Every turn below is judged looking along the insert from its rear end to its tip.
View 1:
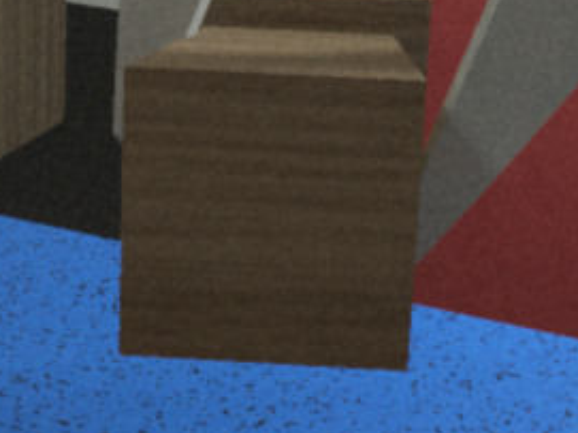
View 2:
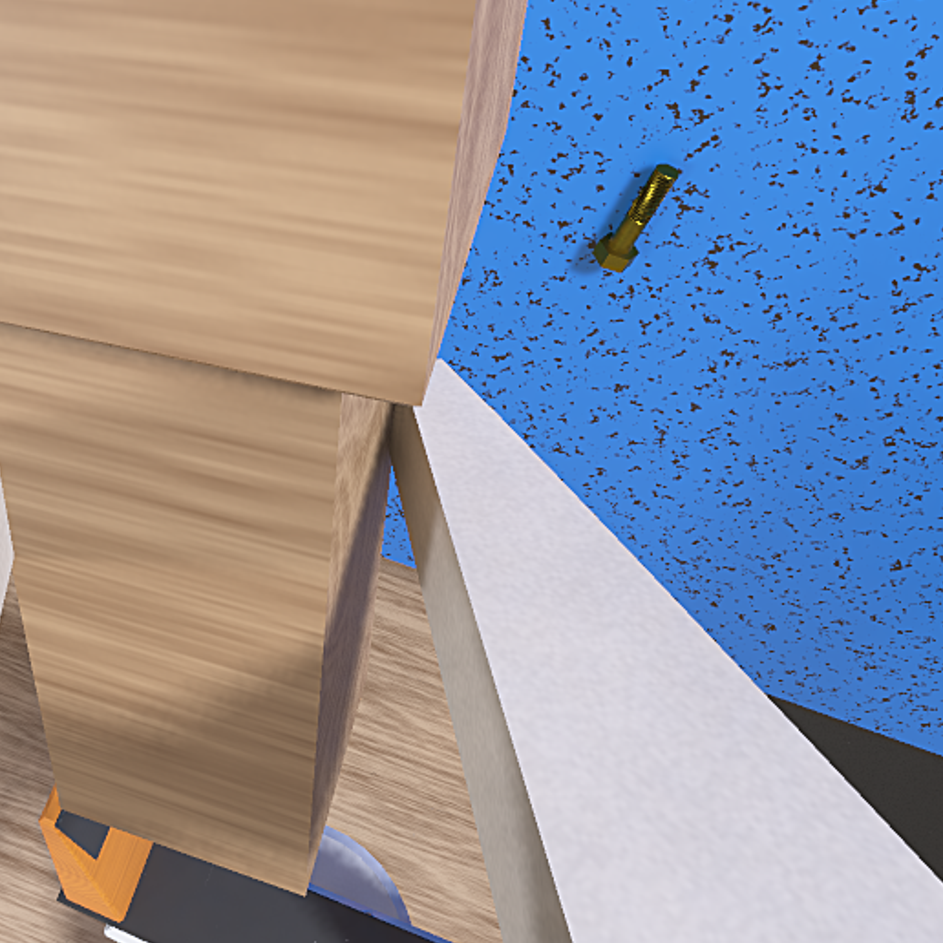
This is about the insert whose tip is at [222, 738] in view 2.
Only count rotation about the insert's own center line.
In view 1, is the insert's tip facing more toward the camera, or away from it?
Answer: toward
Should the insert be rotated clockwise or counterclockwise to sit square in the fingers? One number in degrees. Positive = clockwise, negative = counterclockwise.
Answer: -20
